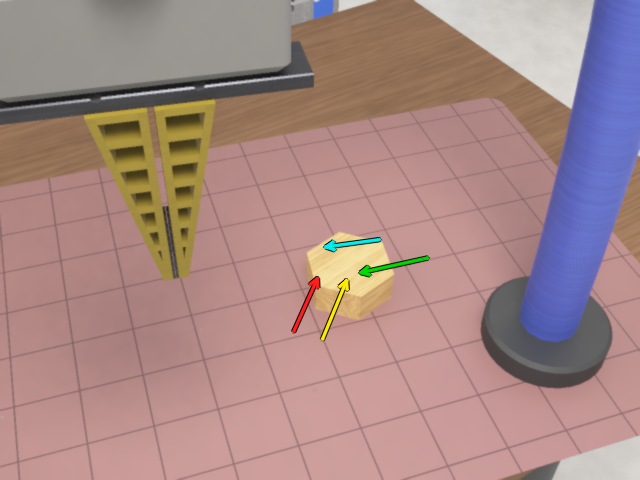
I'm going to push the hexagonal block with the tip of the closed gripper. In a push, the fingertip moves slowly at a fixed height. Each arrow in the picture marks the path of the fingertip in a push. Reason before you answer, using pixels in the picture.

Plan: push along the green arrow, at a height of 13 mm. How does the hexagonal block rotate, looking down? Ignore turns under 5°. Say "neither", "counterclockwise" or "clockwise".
Center of mass: [349, 275]
Path: [427, 258] to [360, 272]
The line of the push goes through the center of mass.
That leaves almost no lever to turn it.
Answer: neither
